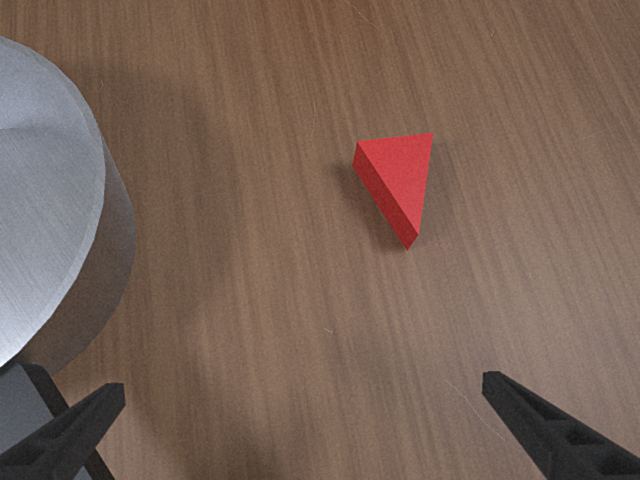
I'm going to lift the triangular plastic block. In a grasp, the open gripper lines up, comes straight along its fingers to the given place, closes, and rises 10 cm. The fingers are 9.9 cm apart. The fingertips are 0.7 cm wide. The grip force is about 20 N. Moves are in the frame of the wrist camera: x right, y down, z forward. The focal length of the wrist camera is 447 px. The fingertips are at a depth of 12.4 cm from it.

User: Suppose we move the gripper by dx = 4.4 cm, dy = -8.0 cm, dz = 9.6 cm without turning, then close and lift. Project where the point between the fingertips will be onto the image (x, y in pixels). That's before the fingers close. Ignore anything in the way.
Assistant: (401, 160)

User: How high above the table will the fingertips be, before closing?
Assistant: 1.8 cm

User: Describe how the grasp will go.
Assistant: It's held firmly, and lifts cleanly.

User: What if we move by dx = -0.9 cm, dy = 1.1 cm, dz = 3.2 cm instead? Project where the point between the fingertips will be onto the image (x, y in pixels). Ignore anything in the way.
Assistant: (283, 389)

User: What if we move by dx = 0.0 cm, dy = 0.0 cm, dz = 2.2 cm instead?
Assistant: (308, 365)

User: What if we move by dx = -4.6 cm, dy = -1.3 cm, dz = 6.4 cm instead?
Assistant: (201, 307)

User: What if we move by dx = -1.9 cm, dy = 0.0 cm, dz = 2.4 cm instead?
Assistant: (251, 363)

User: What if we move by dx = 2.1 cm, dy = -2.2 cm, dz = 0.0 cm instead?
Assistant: (382, 310)

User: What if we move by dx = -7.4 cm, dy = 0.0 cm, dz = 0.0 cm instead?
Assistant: (38, 387)
